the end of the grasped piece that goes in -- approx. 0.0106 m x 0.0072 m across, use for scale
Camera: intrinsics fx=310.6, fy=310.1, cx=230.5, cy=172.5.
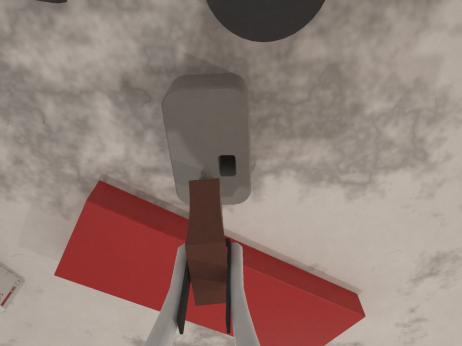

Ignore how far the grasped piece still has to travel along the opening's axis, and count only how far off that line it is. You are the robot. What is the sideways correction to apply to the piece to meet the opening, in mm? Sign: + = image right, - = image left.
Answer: +9 mm
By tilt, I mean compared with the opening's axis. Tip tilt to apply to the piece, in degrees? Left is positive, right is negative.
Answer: -5°
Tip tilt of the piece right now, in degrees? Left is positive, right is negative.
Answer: +5°
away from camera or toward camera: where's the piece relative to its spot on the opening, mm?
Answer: away from camera, 10 mm
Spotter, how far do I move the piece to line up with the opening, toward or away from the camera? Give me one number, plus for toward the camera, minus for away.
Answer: +10 mm
